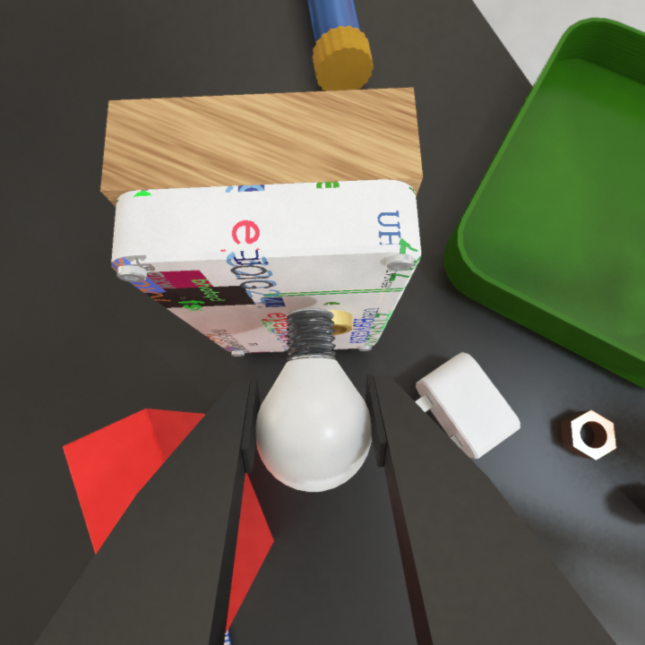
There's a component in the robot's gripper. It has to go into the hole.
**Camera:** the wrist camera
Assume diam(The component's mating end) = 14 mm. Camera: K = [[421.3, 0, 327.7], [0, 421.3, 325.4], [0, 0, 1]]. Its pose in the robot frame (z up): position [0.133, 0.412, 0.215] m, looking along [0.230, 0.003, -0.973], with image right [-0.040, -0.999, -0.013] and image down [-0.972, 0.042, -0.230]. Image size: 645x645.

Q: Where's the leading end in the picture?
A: [310, 314]

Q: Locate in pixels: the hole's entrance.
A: [324, 330]

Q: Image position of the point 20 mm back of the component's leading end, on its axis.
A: [312, 384]

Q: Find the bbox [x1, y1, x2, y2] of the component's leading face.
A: [286, 307, 333, 321]

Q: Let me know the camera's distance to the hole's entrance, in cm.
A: 14.3 cm

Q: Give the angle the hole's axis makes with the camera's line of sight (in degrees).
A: 77

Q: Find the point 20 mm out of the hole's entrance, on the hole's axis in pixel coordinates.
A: [327, 389]

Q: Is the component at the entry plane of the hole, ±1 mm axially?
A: yes

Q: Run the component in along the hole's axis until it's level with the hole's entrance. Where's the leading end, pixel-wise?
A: [310, 313]

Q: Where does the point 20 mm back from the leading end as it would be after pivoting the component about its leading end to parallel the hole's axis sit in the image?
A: [312, 384]

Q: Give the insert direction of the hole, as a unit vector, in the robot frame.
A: [1.00, 0.00, 0.00]

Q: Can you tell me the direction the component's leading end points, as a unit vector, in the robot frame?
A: [1.00, 0.00, -0.04]

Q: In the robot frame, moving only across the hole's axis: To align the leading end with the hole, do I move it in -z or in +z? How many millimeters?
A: 23.1 mm -z

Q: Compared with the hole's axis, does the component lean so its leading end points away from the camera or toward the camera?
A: away

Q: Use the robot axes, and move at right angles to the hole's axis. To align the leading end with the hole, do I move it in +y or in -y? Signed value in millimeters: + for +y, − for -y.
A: -3.8

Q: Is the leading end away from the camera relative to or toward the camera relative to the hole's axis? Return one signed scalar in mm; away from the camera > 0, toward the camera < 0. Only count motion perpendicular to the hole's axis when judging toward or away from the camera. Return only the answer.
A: -23.0

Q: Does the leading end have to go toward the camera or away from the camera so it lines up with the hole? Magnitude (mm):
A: 23.0 mm away

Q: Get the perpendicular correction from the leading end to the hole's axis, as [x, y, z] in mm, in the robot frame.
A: [0.0, -3.8, -23.1]
